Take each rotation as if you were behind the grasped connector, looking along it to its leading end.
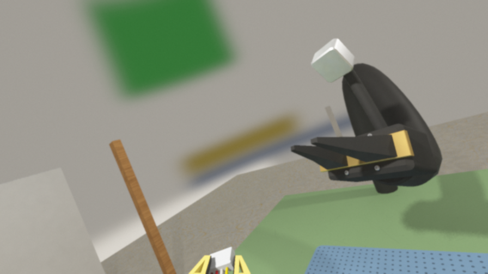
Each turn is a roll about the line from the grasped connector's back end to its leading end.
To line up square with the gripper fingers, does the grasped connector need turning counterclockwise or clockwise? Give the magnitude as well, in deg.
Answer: Clockwise, 26 degrees
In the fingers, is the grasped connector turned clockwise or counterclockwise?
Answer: Counterclockwise
